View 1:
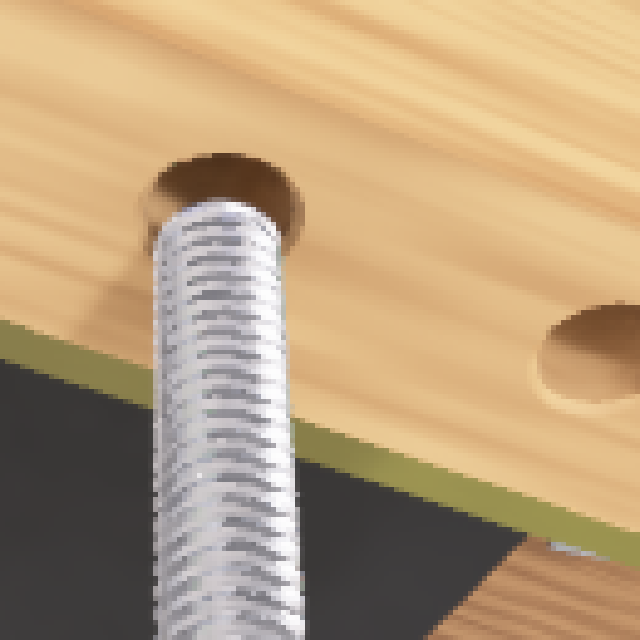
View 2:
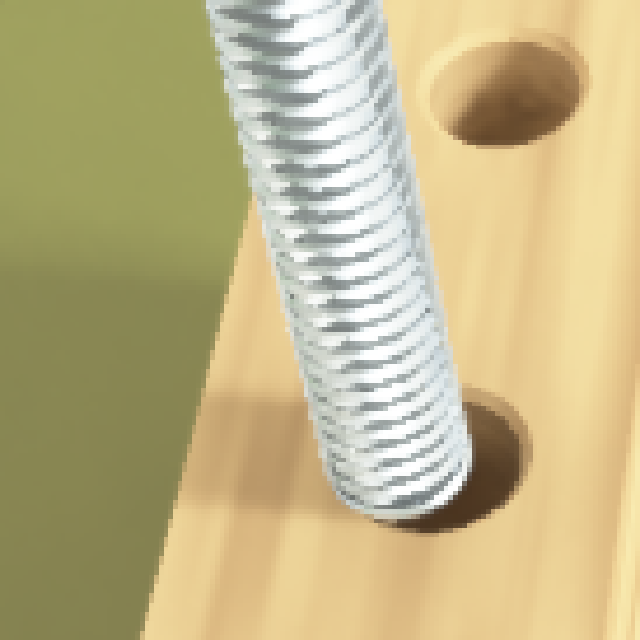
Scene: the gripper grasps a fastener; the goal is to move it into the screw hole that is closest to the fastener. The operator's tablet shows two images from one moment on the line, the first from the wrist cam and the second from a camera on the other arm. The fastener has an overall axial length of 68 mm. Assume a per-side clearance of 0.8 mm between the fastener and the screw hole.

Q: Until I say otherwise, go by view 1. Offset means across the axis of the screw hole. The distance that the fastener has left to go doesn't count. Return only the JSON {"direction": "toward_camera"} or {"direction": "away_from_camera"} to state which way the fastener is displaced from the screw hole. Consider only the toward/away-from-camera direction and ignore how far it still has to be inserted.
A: {"direction": "away_from_camera"}
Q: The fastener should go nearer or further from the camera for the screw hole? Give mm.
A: Nearer, 2.5 mm.
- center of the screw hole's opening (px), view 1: [219, 218]
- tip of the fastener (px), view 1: [217, 244]
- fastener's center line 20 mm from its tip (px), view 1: [223, 436]
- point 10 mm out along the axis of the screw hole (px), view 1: [222, 310]
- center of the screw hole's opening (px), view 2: [435, 457]
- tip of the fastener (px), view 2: [400, 466]
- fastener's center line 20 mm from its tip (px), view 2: [354, 266]
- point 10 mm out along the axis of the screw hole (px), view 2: [415, 361]
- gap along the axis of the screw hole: 0.1 mm
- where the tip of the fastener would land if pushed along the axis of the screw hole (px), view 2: [400, 468]
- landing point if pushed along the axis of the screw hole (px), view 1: [217, 243]
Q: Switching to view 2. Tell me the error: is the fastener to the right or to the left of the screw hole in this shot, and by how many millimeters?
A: To the left, 2.5 millimeters
